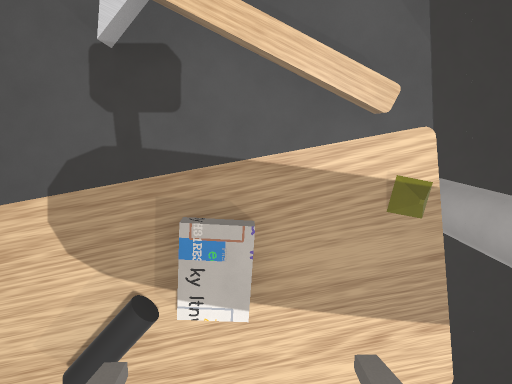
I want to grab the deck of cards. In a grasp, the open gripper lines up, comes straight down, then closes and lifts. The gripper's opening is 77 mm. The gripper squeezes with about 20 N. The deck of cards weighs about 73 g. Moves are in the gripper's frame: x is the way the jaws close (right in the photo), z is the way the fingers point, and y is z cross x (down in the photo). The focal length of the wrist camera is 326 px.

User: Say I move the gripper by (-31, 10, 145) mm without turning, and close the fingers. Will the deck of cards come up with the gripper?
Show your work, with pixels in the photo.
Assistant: Open fingertips: (152, 245) and (251, 244)
Their height above the table: 30 mm
Way in: clear.
Between the pads: nothing. They close 13 mm short of it.
Answer: No.

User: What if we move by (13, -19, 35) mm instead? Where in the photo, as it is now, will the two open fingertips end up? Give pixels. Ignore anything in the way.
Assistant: (183, 269) and (359, 266)

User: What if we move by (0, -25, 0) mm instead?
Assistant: (122, 299) and (358, 294)
